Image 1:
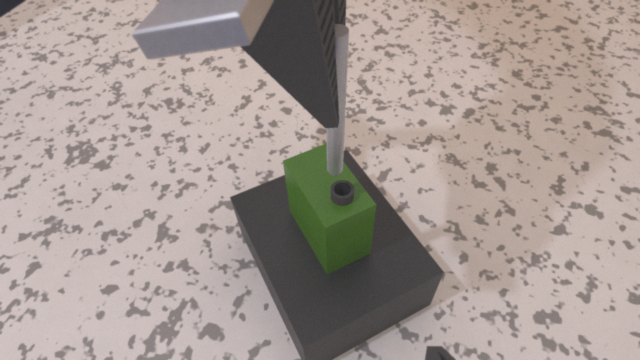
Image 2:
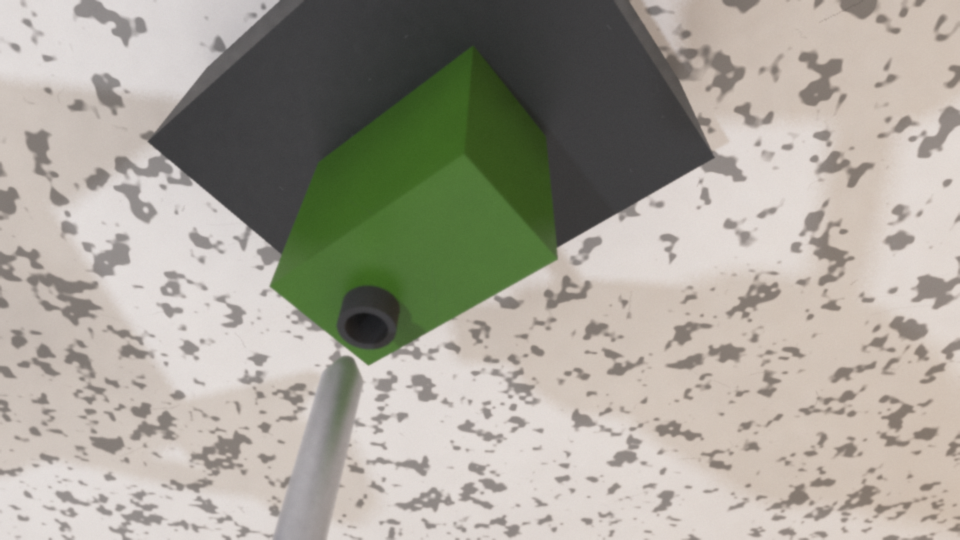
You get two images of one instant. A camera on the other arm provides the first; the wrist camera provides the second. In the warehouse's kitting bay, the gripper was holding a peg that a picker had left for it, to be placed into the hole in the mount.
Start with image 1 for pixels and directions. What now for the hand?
Move the peg 4 mm to the right and 1 mm away from the viewer. Then guide it straight in.
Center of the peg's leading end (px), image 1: (334, 174)
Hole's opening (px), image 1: (342, 188)
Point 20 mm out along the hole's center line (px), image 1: (342, 160)
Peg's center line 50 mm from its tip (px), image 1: (336, 88)
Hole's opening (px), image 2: (366, 328)
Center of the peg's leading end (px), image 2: (347, 360)
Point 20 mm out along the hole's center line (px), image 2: (348, 412)
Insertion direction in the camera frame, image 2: [0.03, -0.63, 0.77]
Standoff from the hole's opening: 11 mm
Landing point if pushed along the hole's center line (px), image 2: (357, 315)
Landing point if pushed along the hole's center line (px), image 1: (334, 190)
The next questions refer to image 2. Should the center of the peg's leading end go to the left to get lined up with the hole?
No
